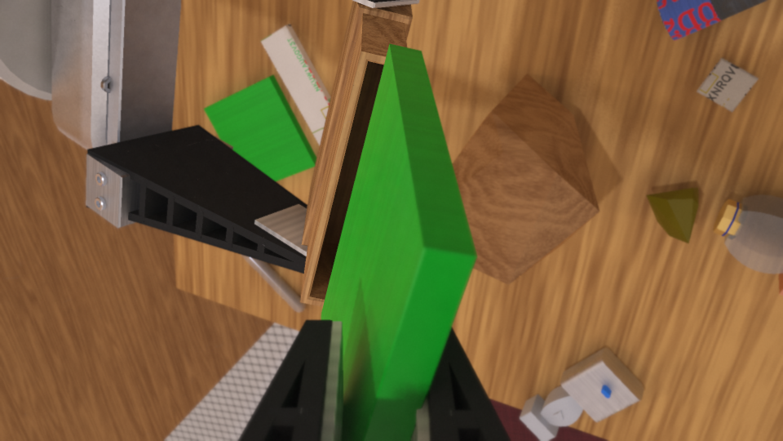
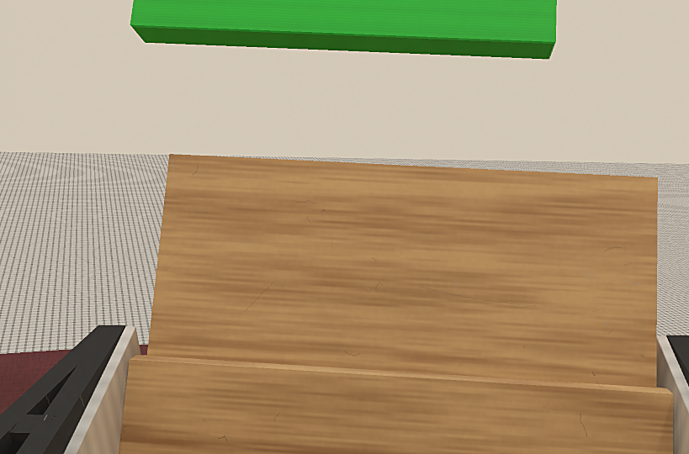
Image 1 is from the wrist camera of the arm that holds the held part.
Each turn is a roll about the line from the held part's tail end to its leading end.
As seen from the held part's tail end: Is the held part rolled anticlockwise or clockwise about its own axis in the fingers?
clockwise
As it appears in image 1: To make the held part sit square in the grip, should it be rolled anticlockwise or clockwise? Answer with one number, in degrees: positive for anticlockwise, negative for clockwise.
13
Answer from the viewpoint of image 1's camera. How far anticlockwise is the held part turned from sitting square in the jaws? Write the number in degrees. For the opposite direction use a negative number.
-13
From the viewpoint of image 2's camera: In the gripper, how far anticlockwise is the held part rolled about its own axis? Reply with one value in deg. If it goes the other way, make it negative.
13
